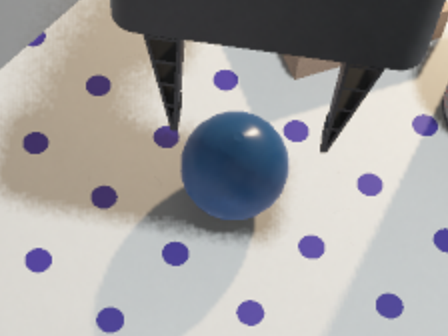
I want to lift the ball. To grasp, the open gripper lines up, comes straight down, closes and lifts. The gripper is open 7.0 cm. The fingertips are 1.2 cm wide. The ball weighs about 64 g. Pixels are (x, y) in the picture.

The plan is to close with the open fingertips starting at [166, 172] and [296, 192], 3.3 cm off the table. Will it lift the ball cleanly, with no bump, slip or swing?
Yes
